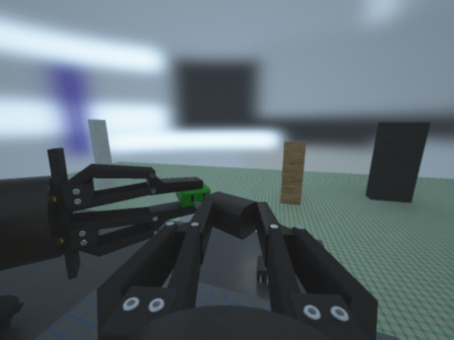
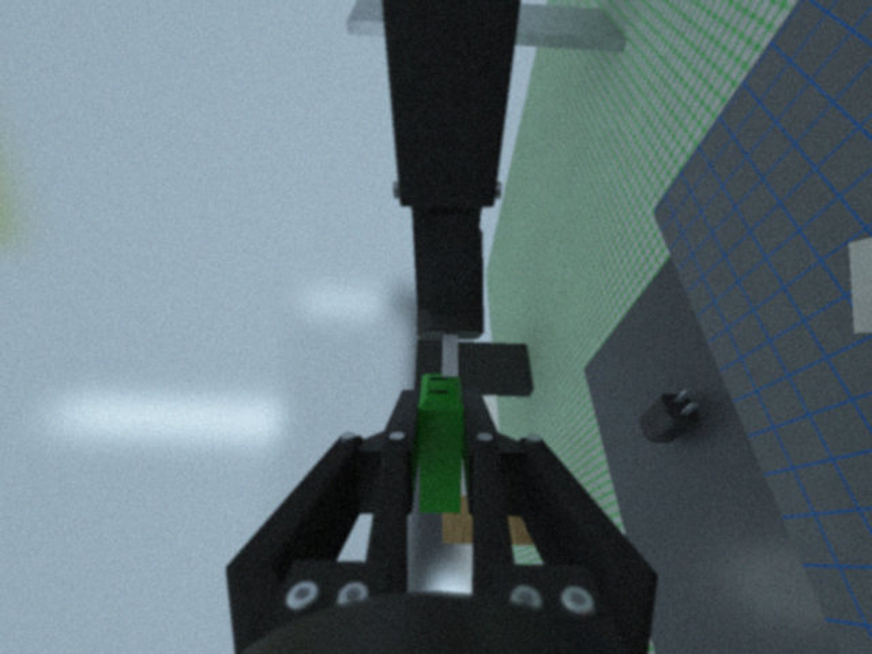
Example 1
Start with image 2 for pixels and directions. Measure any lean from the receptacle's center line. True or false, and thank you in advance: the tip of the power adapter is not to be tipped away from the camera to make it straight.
False

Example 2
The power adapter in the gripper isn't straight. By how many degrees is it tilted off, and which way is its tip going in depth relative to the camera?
26°, tip toward the camera

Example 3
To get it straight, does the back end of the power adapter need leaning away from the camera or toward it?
Toward the camera

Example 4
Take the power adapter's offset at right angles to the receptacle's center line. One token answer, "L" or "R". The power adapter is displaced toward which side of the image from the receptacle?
R

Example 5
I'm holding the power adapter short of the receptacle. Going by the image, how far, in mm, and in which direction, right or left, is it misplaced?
4.6 mm, right

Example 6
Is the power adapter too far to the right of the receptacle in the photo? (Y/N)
Y
